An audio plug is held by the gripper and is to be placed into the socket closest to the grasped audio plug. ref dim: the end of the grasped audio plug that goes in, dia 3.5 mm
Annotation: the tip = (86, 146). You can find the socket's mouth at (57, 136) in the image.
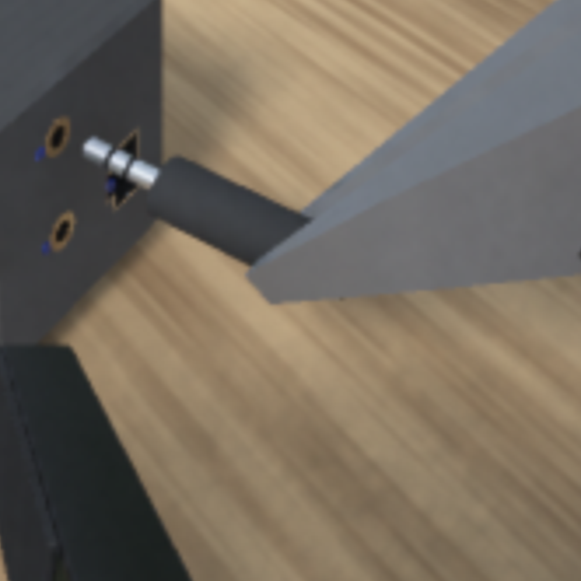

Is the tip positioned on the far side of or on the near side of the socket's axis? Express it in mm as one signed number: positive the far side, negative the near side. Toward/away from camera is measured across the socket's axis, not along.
3
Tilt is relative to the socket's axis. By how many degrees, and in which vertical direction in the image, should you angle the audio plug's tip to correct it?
5.0° down
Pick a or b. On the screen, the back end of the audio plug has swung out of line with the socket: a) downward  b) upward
a
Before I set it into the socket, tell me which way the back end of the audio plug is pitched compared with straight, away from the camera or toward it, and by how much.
Away from the camera by 3.7°
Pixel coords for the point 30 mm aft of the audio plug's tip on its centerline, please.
(261, 233)
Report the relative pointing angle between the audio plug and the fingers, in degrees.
56.3 degrees
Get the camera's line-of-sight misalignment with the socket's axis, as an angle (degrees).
61.9 degrees
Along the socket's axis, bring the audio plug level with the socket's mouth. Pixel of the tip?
(67, 138)
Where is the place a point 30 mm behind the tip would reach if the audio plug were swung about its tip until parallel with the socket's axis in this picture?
(264, 214)
